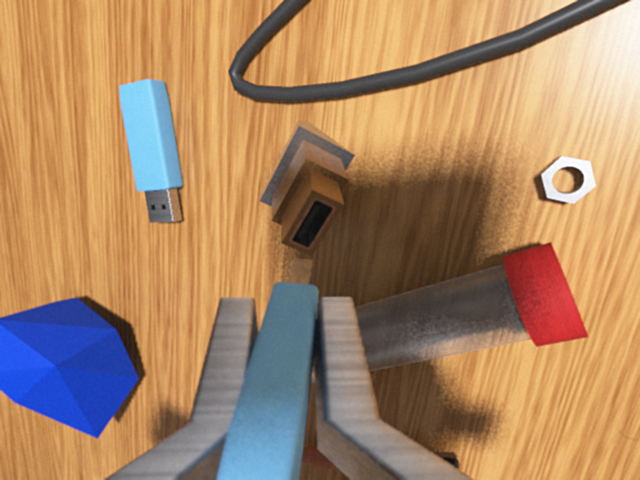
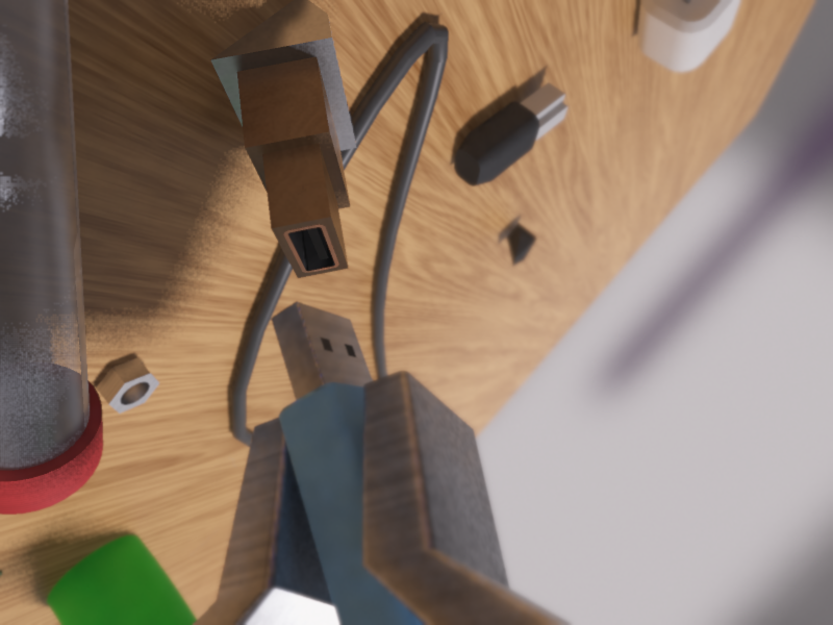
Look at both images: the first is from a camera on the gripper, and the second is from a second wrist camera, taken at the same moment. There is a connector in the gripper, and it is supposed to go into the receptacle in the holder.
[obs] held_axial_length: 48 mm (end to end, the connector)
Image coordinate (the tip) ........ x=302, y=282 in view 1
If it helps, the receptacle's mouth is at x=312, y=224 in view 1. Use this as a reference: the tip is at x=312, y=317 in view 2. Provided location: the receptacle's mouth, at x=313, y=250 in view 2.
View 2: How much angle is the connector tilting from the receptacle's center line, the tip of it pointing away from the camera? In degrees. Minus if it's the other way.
2
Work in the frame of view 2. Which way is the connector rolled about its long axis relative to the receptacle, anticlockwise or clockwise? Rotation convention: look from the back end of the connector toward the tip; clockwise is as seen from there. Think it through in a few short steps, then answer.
Across its tip, its midline runs from x=299, y=325 to x=325, y=309
Matched to the receptacle, that would run from x=296, y=323 to x=328, y=311
So it's rolled about 26° anticlockwise
So: anticlockwise
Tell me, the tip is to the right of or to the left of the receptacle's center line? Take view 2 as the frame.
left
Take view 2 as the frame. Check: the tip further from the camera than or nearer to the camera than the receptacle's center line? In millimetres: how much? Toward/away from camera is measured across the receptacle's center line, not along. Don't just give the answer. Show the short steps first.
View 2: tip at x=312, y=317, receptacle at x=313, y=250
View 1: tip at x=302, y=282, receptacle at x=312, y=224
Let g be the gap along the axis, d the offset away from view 2's camera, and s the offset to the right in view 2
s ≈ -1.4 mm
In view 2 it looks 8.8 mm out along the axis: 0.87 g + 0.5 d = 8.8
In view 1 it looks 12.2 mm out along the axis: 0.49 g - 0.64 d - 0.59 s = 12.2
Solving: g = 14.1 mm, d = -7.0 mm
So: 7.0 mm nearer
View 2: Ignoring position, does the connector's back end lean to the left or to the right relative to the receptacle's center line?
right
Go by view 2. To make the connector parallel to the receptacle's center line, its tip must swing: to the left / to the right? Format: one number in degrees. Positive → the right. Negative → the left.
10
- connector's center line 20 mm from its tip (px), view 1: x=289, y=345
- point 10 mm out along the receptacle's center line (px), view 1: x=314, y=246
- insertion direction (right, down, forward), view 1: [-0.08, -0.52, 0.85]
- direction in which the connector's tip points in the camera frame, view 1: [0.07, -0.46, 0.89]
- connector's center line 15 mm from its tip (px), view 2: x=347, y=423
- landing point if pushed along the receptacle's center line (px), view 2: x=299, y=226
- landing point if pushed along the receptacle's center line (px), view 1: x=299, y=247
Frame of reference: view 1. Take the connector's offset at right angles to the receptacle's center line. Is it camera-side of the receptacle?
No.
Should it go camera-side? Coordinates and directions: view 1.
Yes.
